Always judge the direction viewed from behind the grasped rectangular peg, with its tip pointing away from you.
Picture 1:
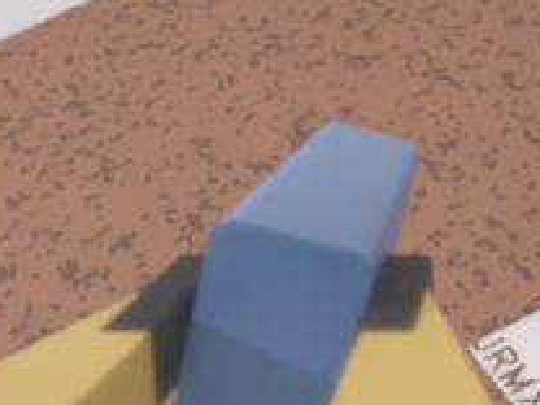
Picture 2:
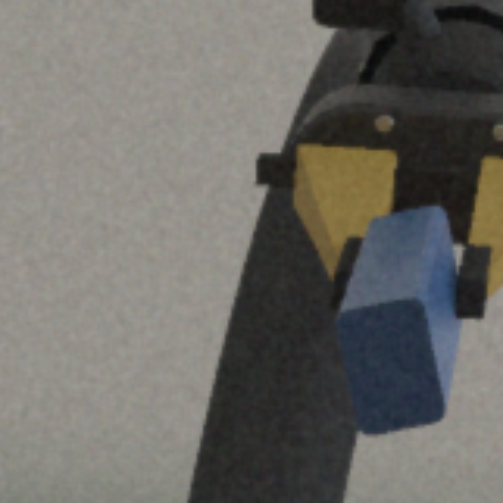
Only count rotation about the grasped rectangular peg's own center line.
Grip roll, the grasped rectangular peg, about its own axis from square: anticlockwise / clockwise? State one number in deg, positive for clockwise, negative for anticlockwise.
16
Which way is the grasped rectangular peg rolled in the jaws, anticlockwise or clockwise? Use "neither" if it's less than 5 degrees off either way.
Clockwise
